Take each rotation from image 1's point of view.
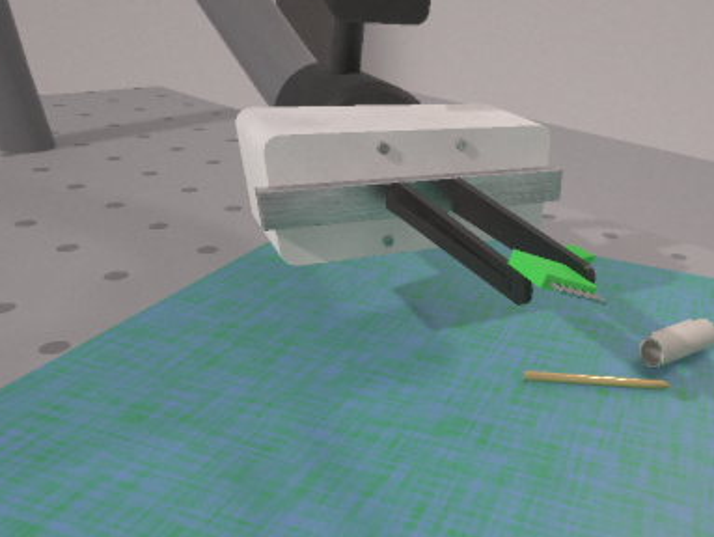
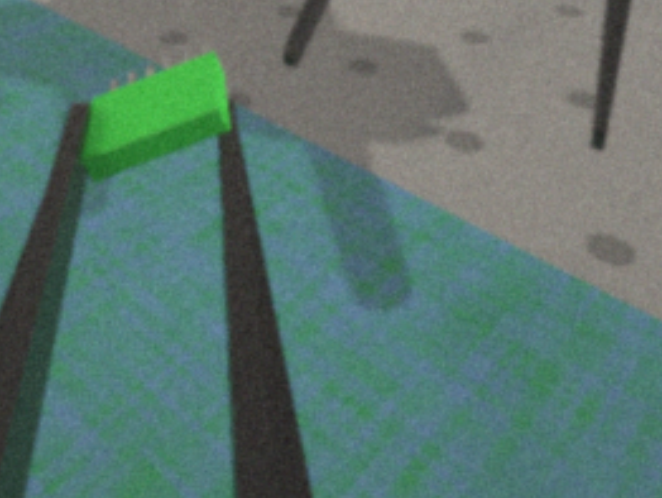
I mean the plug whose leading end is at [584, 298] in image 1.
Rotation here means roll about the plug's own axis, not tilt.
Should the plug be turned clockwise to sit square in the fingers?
no
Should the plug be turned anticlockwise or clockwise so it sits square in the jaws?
anticlockwise
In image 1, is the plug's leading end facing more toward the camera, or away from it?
toward
